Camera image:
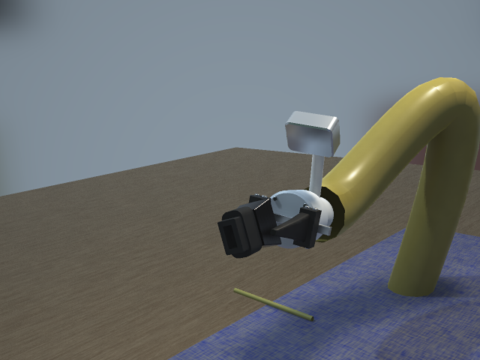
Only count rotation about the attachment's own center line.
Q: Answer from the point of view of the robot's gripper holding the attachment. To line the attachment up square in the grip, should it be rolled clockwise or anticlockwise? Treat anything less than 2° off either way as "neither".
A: anticlockwise
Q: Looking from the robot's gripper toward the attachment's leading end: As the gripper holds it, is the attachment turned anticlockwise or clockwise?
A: clockwise
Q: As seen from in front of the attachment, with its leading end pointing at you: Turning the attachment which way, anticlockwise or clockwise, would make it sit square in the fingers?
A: clockwise
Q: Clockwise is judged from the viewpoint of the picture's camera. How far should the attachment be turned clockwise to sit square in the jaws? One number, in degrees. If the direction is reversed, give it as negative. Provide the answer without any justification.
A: 26
